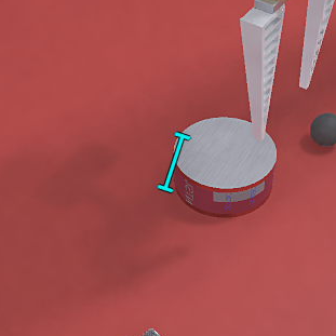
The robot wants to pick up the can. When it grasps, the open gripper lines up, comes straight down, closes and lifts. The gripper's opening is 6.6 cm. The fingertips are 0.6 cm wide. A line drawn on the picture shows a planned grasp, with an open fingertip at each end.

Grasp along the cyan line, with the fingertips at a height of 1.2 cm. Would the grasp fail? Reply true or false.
true
